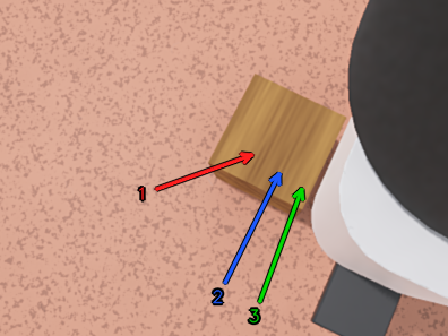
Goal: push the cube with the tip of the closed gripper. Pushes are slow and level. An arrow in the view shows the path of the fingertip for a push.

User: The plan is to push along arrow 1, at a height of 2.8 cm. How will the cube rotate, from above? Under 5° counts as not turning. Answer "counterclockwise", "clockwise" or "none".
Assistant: none

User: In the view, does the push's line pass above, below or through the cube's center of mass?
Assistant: Through it

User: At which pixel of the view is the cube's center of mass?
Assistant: (276, 149)

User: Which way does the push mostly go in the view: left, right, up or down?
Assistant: right

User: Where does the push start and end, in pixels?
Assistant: From (156, 189) to (251, 155)
